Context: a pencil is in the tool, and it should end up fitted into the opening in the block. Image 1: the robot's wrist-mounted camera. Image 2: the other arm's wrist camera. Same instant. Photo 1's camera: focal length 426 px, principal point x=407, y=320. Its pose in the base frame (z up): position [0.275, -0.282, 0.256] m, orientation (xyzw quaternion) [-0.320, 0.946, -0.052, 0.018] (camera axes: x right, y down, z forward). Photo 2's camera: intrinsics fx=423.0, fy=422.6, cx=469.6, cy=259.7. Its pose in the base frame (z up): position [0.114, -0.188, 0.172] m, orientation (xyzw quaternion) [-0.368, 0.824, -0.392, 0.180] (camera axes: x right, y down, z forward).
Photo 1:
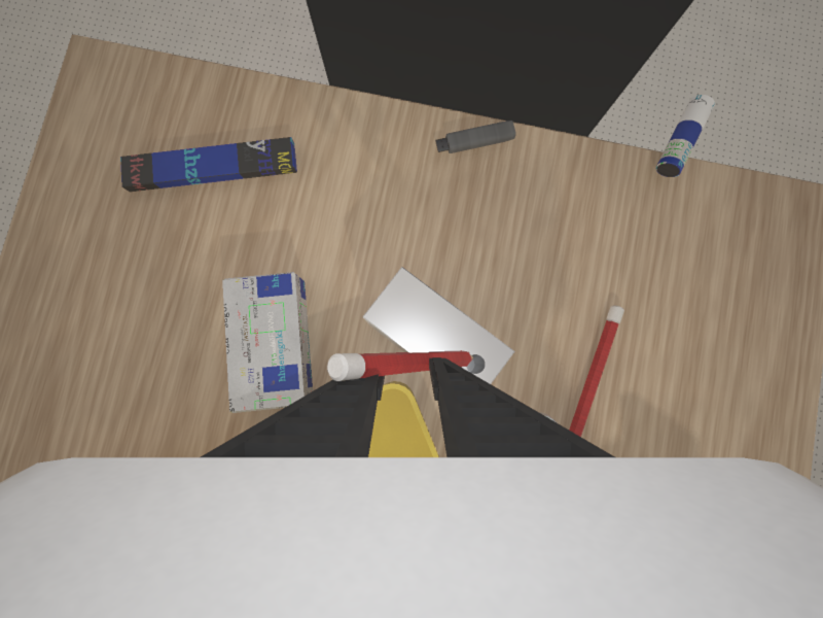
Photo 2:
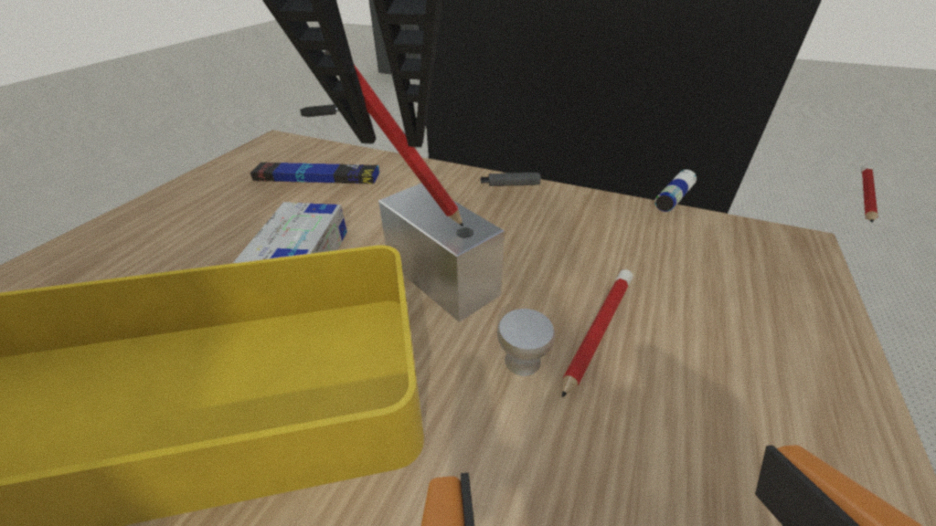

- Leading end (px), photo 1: x=472, y=357
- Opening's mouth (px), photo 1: x=475, y=364
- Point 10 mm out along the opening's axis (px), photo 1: x=478, y=363
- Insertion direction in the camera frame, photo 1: [0.00, 0.11, 0.99]
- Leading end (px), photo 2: x=462, y=226
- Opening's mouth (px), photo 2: x=464, y=232
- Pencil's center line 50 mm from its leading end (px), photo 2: x=404, y=146
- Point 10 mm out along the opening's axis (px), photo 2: x=464, y=216
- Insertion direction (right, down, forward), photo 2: [0.01, 0.78, 0.63]
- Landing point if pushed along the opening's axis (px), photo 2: x=463, y=229
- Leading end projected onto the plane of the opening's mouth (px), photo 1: x=472, y=357
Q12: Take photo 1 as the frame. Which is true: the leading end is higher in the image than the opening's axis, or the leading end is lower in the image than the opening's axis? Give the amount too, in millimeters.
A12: Higher, 3 mm
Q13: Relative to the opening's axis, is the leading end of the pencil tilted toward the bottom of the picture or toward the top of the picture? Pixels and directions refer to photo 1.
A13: Up
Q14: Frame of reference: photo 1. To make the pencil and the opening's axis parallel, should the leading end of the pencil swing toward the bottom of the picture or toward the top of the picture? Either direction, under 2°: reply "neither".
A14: Down
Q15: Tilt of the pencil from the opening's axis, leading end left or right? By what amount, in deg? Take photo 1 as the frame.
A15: Right, 32°
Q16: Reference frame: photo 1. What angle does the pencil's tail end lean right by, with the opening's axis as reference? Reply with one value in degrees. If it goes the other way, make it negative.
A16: -32
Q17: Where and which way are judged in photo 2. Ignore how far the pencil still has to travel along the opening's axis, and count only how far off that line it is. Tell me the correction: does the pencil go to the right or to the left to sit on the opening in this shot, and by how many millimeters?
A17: To the right, 1 millimeter
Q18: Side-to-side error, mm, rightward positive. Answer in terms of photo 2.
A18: -1 mm
